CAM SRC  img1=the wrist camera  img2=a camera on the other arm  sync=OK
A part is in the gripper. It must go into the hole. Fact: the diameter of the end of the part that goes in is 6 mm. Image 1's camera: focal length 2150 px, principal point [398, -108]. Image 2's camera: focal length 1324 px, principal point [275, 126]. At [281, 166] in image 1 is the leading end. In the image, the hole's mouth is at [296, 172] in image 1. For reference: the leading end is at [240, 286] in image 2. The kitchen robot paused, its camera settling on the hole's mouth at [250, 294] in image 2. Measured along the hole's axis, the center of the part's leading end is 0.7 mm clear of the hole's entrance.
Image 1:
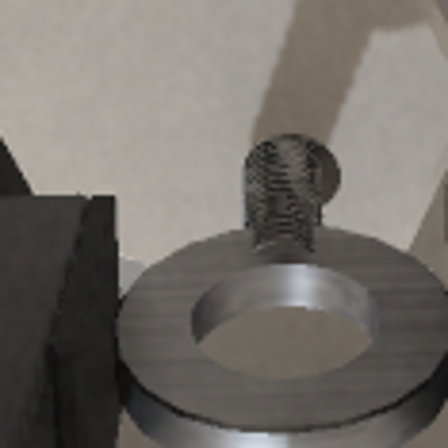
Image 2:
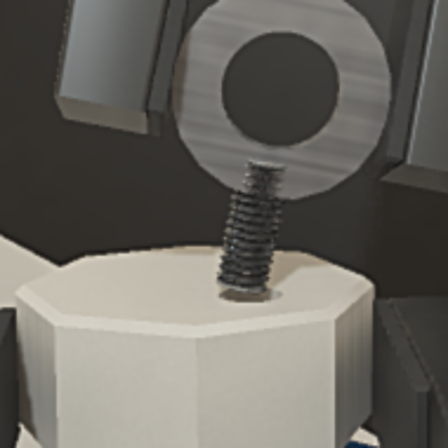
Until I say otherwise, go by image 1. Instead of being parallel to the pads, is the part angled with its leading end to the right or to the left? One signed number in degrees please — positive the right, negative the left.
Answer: 0
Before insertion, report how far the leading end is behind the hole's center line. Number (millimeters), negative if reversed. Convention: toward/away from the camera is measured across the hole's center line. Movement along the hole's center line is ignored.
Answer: -0.6
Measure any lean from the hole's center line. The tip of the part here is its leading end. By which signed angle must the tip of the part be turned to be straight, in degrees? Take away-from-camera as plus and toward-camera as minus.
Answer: -4°
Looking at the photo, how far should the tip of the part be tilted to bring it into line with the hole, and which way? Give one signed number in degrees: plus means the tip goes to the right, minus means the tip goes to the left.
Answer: 11°
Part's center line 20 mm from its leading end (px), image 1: [285, 321]
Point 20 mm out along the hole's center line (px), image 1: [243, 328]
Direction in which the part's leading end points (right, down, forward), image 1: [-0.06, -0.42, 0.90]
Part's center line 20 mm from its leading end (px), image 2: [277, 109]
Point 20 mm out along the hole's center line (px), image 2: [248, 113]
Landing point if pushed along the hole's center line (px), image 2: [240, 292]
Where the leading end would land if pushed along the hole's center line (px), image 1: [282, 161]
